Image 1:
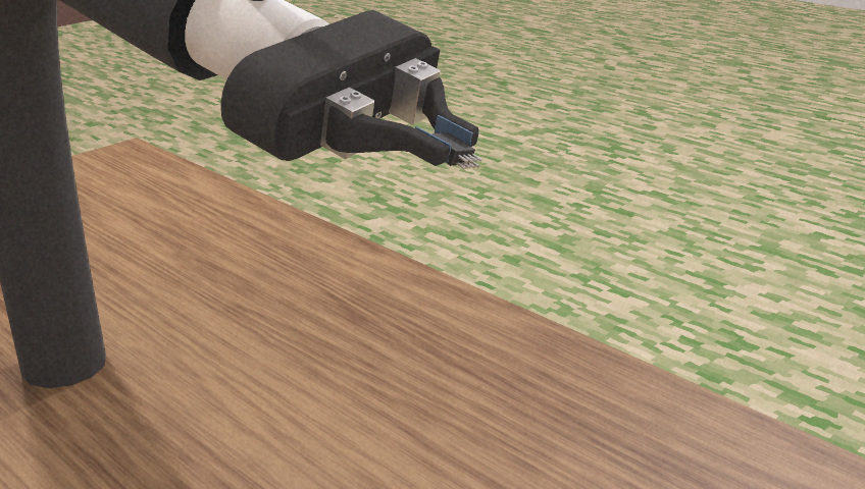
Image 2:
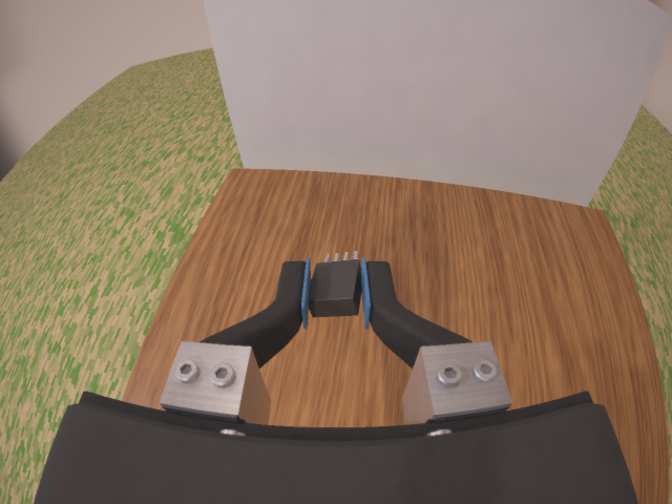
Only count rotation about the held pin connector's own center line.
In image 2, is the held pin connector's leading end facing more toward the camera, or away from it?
Away

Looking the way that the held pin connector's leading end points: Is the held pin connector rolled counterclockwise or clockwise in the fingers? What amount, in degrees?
Counterclockwise, 14°

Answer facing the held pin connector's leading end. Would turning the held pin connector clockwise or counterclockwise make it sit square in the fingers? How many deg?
Counterclockwise, 14°

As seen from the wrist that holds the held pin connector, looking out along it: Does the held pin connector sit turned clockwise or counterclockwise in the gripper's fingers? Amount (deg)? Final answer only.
Counterclockwise, 14°

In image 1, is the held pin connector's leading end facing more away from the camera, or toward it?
Toward
